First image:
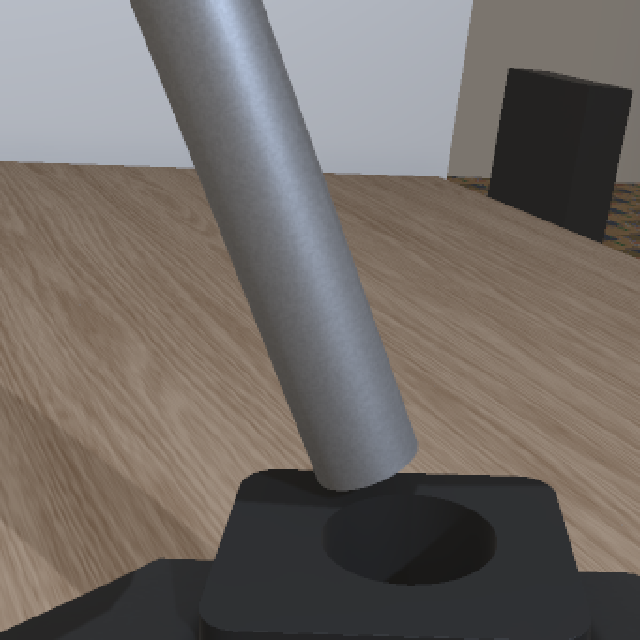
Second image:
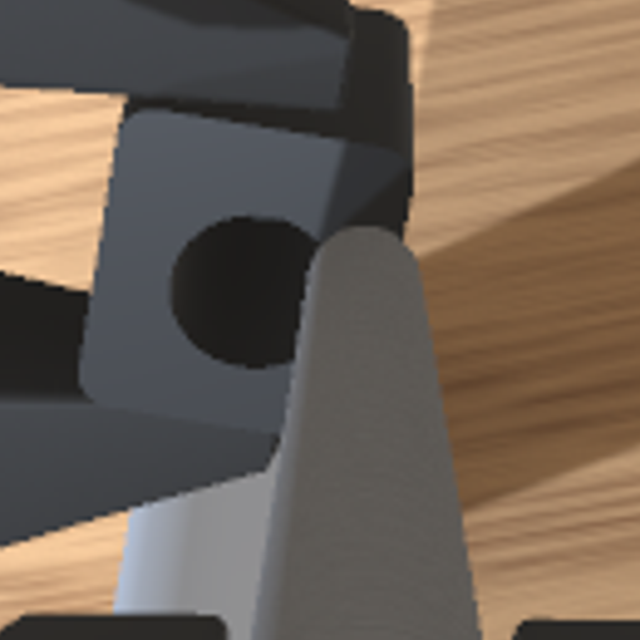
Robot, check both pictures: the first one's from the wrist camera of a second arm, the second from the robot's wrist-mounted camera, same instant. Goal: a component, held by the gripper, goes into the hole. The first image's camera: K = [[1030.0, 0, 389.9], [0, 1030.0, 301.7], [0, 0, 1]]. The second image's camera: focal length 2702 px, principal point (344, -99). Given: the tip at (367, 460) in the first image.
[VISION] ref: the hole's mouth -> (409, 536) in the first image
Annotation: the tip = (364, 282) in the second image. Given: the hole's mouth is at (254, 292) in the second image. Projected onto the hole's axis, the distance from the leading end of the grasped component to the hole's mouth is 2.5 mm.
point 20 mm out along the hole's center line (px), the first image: (416, 306)
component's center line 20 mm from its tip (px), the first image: (292, 259)
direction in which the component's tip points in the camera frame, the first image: [0.31, 0.90, 0.32]
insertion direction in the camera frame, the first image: [-0.02, 0.96, 0.29]
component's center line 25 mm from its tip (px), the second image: (364, 325)
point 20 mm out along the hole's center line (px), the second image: (242, 408)
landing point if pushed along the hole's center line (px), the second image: (364, 269)
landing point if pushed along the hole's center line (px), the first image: (366, 485)
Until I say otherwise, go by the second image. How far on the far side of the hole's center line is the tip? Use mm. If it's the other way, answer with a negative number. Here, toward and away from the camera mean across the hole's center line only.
-2.8
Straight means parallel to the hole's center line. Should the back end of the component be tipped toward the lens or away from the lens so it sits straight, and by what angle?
Away from the lens, 19°
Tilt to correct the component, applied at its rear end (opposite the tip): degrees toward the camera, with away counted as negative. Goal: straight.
-19°
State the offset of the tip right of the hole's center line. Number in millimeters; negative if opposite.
9.4
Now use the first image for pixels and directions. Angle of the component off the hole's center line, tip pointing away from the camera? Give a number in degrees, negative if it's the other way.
3
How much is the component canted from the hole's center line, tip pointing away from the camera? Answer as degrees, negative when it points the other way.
3
